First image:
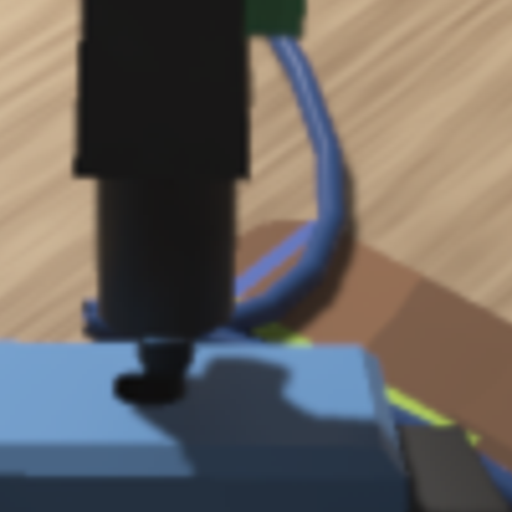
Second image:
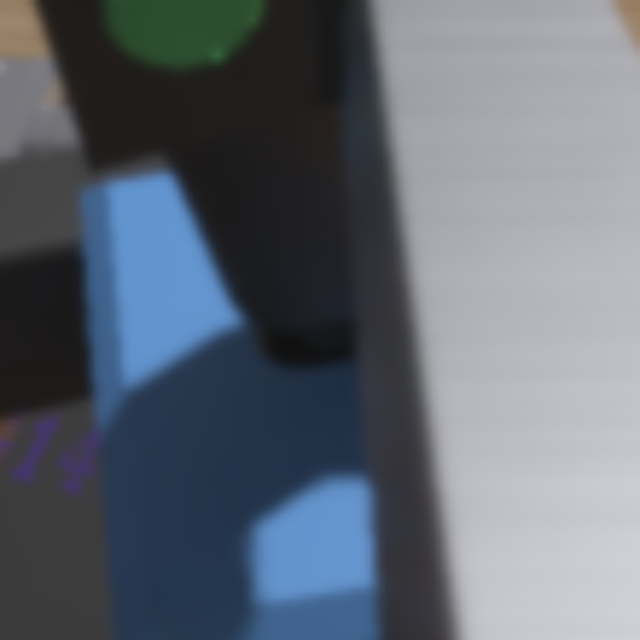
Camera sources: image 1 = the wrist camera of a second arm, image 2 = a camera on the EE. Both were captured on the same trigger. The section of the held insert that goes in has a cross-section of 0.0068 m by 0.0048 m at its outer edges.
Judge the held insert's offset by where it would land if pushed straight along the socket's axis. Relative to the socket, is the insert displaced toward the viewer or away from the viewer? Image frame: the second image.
Toward the viewer
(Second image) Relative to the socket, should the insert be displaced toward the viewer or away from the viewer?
Away from the viewer
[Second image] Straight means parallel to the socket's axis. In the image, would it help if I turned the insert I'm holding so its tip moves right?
No
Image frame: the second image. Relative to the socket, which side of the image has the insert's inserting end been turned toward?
Right
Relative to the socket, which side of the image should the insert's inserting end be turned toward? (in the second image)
Left
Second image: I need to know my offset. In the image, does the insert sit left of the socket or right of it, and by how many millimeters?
Right of it, 2 mm
